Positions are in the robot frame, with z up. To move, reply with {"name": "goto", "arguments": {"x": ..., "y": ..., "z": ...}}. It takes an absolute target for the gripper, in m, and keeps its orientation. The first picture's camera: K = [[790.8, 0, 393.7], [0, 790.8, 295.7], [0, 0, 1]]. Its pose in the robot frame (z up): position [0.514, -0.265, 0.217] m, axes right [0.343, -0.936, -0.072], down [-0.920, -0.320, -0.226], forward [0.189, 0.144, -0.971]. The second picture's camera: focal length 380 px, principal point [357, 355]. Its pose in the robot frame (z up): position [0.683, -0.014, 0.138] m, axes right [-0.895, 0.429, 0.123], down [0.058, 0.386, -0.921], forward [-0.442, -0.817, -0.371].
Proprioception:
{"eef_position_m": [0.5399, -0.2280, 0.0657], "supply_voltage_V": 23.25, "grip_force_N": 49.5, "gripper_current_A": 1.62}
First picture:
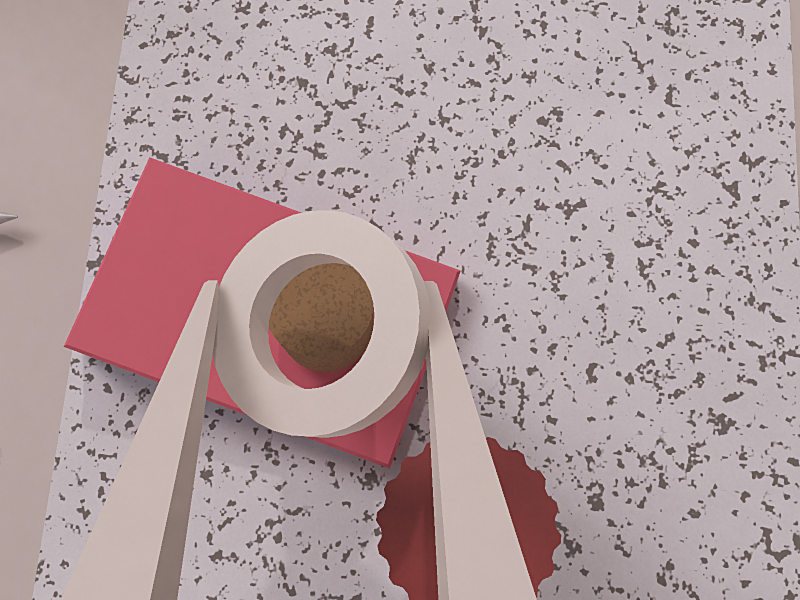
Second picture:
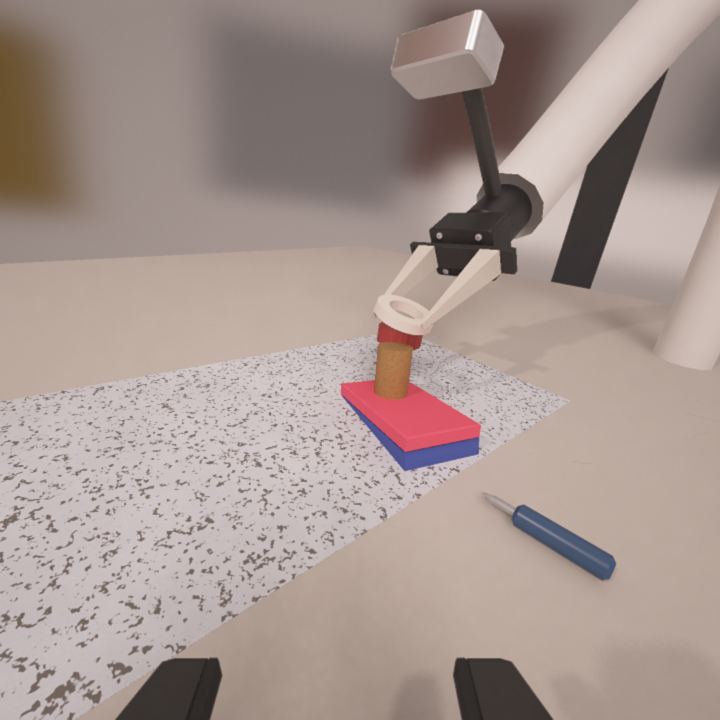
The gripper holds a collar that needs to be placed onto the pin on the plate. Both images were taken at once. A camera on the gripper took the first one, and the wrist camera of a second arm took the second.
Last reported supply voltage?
23.25 V
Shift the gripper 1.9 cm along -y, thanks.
{"name": "goto", "arguments": {"x": 0.5399, "y": -0.2470, "z": 0.0657}}
